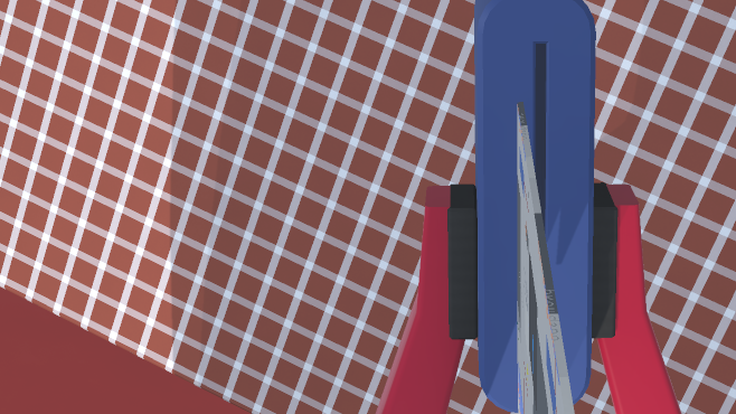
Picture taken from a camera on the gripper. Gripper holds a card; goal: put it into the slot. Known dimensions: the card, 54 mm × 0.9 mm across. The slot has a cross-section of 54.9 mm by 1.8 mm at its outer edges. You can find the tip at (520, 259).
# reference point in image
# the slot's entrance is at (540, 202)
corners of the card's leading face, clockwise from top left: (517, 110), (523, 110), (522, 395), (517, 395)
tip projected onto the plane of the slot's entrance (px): (515, 228)
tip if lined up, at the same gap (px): (547, 231)

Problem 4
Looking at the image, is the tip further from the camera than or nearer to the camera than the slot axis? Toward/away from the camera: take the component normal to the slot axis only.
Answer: further

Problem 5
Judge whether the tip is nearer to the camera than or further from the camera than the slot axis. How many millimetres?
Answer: further, 4 mm

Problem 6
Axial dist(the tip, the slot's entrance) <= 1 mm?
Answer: no
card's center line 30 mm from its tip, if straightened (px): (532, 336)

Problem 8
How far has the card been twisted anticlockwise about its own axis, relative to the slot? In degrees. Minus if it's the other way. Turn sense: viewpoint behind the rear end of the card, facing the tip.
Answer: 1

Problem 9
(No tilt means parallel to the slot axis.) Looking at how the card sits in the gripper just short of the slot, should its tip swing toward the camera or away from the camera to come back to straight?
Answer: Its tip should swing 9° away from the camera.

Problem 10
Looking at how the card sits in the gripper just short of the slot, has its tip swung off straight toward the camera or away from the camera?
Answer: Its tip has swung 9° toward the camera.
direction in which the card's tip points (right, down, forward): [-0.01, -0.36, 0.93]
